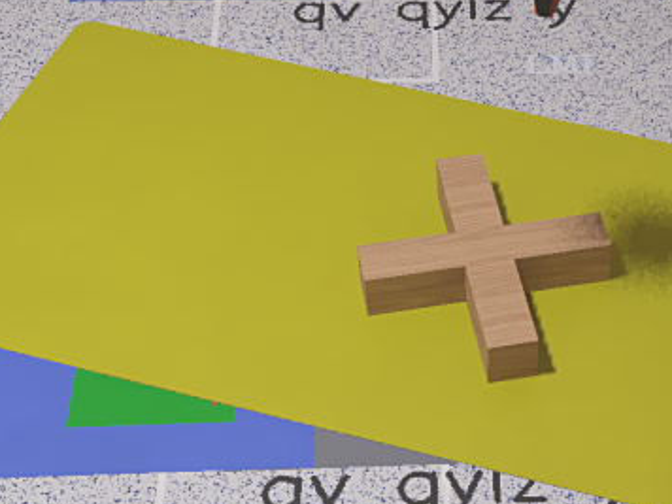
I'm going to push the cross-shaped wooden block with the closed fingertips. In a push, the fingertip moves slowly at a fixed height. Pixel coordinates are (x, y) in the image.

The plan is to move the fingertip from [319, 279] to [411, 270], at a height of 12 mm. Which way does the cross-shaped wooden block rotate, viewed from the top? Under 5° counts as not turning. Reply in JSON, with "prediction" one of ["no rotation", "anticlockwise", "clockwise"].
{"prediction": "no rotation"}
